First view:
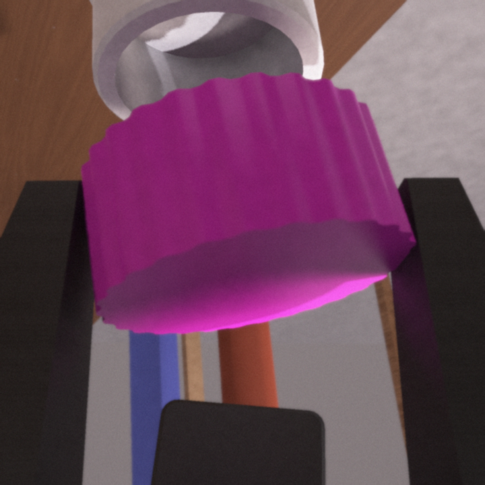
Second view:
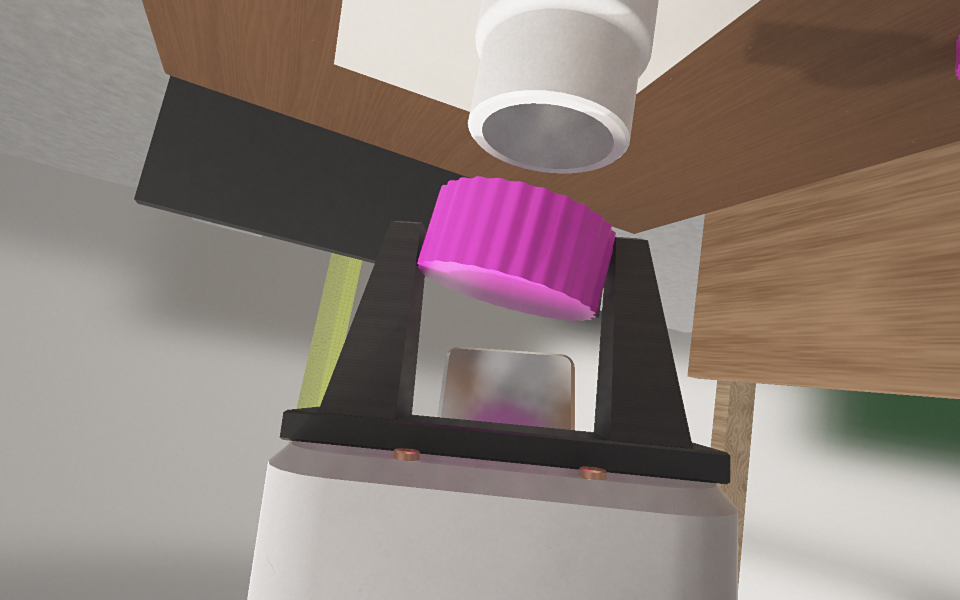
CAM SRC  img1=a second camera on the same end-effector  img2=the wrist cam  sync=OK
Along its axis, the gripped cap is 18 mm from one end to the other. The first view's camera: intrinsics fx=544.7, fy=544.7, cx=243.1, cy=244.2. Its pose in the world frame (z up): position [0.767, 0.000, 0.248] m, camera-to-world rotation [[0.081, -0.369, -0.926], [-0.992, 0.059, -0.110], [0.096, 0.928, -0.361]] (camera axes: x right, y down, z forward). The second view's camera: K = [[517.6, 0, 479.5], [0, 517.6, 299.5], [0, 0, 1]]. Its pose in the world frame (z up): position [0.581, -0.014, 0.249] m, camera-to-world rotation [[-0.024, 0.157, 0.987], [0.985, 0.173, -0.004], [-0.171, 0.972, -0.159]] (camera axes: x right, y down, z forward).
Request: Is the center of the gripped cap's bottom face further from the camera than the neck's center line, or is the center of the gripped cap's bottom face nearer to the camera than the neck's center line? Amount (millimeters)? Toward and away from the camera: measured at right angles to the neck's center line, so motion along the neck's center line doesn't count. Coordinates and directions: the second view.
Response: Further, 3.9 mm

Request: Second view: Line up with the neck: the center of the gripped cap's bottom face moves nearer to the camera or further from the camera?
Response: Nearer
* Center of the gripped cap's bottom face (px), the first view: (231, 169)
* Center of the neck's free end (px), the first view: (210, 83)
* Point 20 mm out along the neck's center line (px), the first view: (220, 192)
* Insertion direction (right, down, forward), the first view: [-0.10, -0.93, 0.36]
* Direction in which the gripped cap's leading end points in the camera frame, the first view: [-0.21, -0.91, 0.35]
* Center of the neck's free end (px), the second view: (546, 139)
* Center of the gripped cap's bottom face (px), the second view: (525, 219)
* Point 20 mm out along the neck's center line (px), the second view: (533, 221)
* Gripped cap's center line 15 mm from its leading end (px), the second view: (508, 279)
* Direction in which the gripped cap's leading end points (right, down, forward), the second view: [0.28, -0.95, 0.15]
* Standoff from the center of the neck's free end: 18.4 mm
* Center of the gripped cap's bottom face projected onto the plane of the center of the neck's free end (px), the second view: (537, 146)
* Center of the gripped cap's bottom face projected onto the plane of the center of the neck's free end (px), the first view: (220, 66)
